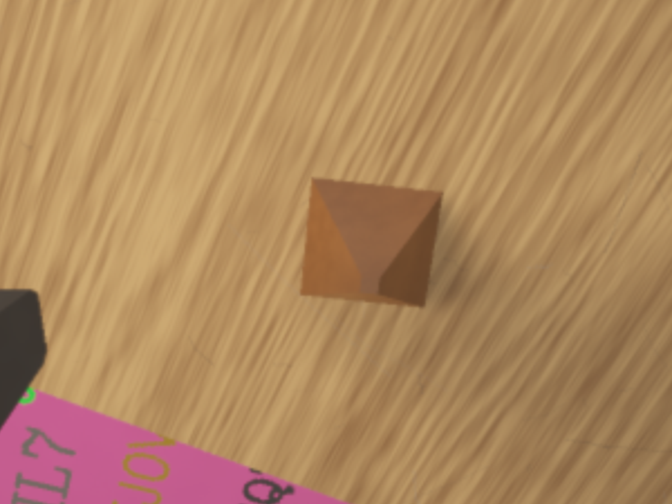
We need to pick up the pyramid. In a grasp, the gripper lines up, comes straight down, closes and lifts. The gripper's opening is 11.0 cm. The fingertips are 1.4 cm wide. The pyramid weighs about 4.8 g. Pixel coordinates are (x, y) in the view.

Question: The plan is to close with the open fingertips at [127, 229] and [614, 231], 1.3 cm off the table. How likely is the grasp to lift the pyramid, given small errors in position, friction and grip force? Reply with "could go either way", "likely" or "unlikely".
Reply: could go either way
